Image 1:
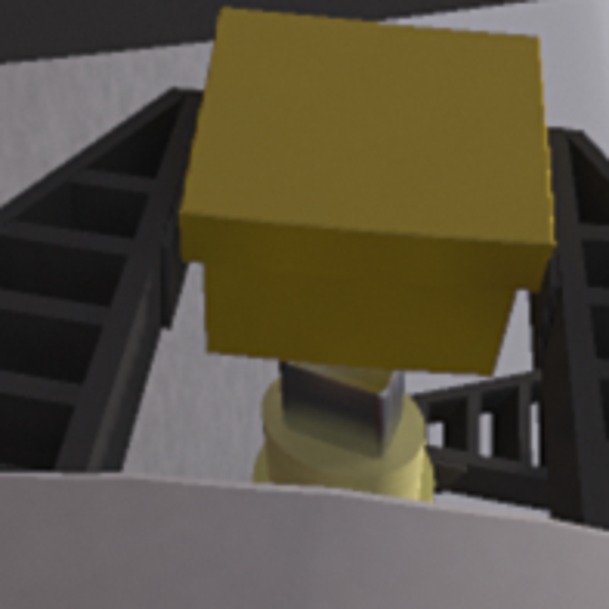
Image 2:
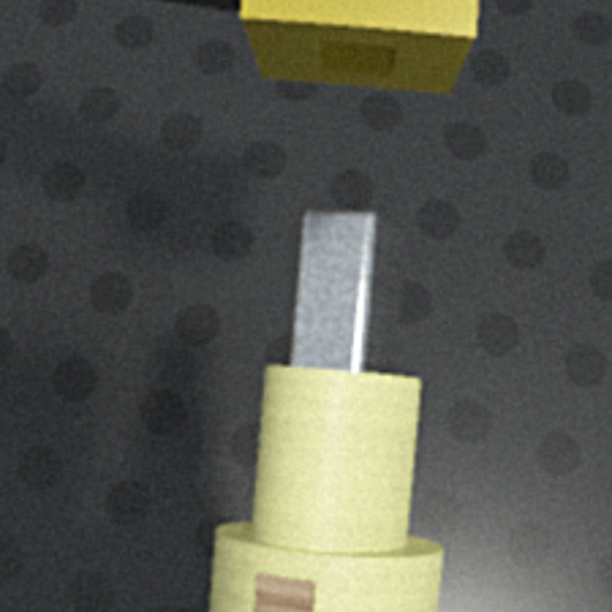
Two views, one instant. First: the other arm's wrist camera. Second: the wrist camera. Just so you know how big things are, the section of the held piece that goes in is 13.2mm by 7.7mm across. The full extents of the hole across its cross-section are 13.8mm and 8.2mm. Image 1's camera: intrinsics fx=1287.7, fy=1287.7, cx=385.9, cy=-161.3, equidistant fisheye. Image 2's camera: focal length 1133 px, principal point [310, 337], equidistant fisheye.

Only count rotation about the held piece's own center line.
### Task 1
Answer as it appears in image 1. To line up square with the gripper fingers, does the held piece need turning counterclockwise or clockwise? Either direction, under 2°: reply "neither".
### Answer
Counterclockwise

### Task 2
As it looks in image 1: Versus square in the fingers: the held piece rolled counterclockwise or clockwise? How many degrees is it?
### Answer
18° clockwise

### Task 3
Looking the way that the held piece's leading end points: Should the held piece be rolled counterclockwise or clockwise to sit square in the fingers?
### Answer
Clockwise

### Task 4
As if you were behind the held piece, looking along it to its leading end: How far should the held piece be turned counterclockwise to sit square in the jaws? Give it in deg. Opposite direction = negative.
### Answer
-18
